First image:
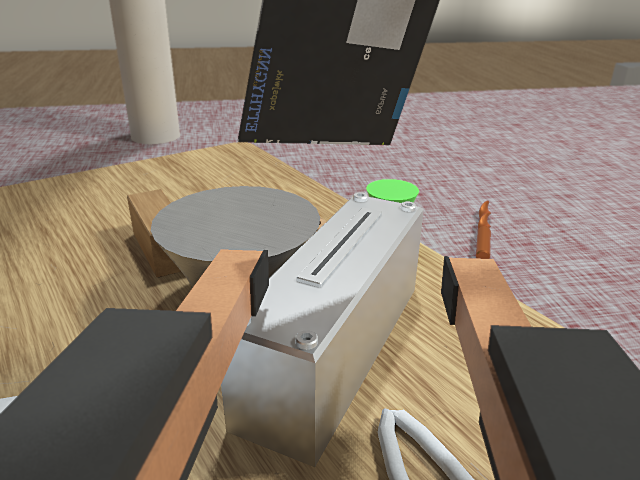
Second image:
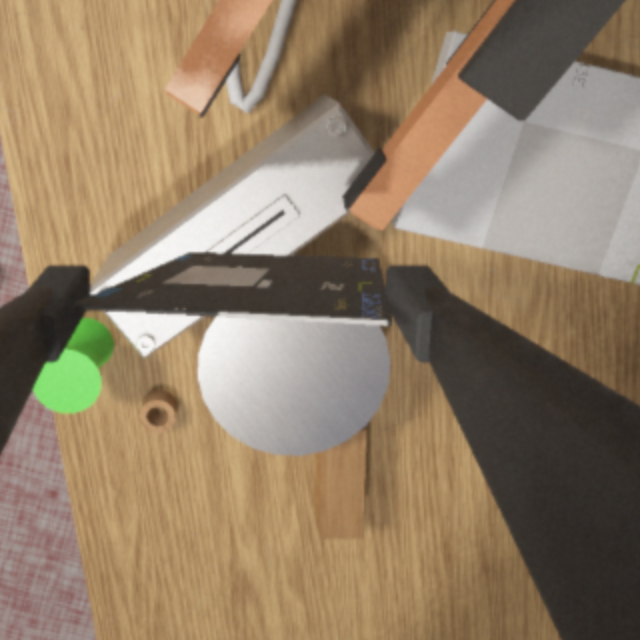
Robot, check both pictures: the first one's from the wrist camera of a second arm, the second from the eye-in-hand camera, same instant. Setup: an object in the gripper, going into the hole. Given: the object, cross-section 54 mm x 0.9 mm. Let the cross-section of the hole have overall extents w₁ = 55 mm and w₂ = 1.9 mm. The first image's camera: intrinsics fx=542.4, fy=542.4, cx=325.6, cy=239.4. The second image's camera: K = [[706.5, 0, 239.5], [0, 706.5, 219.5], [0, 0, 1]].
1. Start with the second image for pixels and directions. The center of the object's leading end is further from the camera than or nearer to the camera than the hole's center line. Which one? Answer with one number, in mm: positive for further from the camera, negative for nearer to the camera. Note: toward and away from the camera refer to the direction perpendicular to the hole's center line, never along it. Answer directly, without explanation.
-14

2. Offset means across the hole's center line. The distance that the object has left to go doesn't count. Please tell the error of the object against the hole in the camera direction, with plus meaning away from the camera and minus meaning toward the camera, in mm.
-14 mm

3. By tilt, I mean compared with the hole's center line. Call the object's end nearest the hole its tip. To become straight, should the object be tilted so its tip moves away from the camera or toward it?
It should be tilted so its tip moves toward the camera.

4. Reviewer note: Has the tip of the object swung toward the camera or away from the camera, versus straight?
The tip has swung 11° away from the camera.

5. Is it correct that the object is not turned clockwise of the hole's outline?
No

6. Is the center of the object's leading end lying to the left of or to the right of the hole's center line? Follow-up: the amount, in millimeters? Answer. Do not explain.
19 mm right

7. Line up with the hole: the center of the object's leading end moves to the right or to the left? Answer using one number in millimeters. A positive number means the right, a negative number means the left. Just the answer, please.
-19

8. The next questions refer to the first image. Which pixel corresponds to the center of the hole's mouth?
(344, 240)

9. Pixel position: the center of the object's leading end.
(319, 143)

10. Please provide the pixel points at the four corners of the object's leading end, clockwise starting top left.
(241, 141), (385, 144), (386, 145), (242, 142)

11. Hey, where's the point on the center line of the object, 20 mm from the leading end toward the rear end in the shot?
(336, 81)

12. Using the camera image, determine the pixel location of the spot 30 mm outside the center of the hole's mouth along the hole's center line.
(346, 167)

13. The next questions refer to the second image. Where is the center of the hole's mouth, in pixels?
(221, 257)

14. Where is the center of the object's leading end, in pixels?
(282, 256)

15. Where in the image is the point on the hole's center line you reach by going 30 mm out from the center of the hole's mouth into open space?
(218, 285)

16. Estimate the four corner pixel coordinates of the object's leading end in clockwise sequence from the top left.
(194, 251), (374, 257), (373, 261), (194, 254)

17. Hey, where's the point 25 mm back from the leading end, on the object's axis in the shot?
(271, 267)

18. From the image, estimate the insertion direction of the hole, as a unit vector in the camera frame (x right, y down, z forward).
[0.00, -0.24, 0.97]

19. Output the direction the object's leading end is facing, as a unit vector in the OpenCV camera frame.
[0.17, -0.06, 0.98]

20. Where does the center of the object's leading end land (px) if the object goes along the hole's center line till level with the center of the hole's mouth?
(274, 217)

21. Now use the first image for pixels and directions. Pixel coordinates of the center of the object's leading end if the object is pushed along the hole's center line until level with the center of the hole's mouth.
(318, 269)

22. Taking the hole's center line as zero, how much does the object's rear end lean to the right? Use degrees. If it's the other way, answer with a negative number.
+14

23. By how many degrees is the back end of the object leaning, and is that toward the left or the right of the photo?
14°, toward the right.

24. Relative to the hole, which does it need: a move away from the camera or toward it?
away

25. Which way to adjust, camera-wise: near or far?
Far.
